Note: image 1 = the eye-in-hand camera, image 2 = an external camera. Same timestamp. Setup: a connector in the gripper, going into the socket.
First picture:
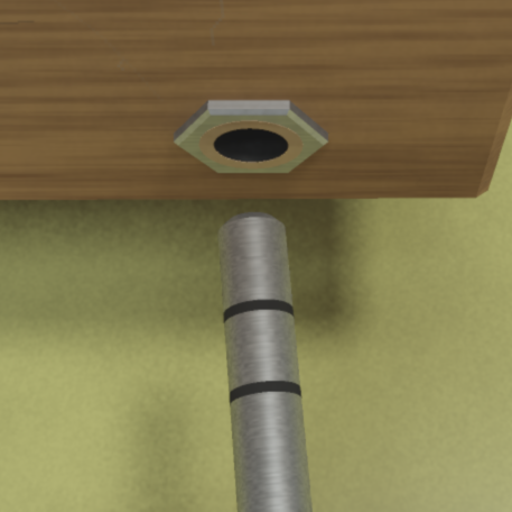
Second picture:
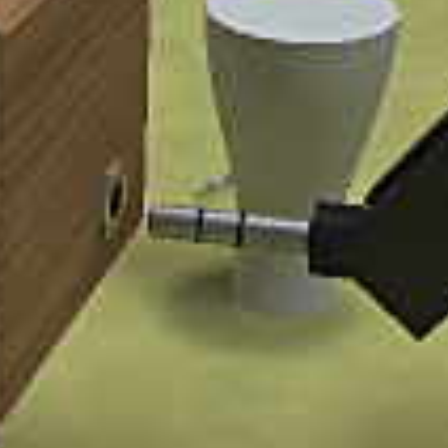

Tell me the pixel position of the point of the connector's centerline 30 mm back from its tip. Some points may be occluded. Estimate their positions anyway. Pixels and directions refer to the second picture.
[314, 237]
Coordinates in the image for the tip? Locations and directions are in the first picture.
[250, 222]
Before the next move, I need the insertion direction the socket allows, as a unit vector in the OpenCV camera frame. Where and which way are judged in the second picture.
[-0.95, -0.15, 0.28]
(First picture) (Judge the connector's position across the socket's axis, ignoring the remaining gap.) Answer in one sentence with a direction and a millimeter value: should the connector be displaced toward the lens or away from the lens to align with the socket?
It should be displaced 3 mm toward the lens.
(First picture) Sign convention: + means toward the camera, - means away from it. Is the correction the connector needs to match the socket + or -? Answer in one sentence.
The correction is +.
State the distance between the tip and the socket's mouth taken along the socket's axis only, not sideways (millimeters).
7 mm
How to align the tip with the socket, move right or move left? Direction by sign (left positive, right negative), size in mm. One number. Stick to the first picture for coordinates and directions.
0
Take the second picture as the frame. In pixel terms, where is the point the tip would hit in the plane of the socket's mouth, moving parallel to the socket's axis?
[115, 214]
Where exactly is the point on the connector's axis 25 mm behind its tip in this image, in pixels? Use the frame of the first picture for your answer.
[273, 487]
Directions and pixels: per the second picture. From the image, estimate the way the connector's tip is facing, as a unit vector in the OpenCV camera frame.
[-0.97, -0.11, 0.21]
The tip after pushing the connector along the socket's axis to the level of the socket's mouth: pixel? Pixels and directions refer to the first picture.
[251, 158]
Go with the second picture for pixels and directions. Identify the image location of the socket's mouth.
[115, 200]
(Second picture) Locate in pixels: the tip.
[150, 219]
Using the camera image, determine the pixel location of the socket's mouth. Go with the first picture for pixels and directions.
[251, 145]
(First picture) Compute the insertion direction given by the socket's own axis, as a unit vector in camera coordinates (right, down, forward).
[-0.03, -0.90, 0.43]
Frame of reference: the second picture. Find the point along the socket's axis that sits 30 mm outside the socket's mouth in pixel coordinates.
[275, 225]
